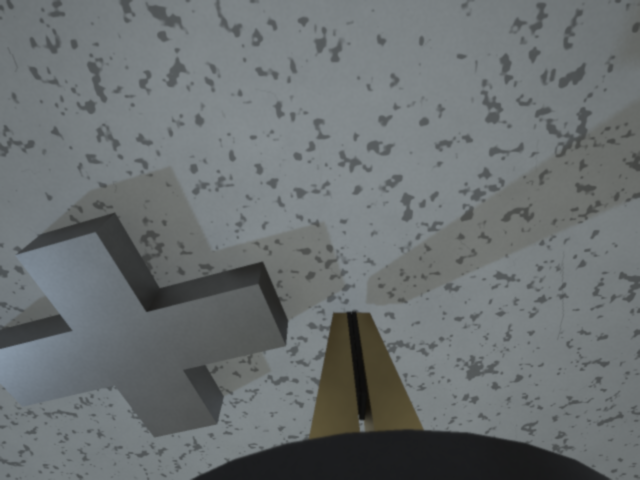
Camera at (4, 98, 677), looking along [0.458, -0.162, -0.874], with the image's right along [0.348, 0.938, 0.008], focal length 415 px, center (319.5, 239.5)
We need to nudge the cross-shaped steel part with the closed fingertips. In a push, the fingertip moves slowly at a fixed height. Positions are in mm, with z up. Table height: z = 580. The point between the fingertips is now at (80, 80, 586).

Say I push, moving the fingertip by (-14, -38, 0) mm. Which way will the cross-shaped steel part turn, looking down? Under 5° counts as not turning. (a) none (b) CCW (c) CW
a

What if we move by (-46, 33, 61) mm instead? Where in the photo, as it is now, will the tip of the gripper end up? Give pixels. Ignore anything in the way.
(584, 298)
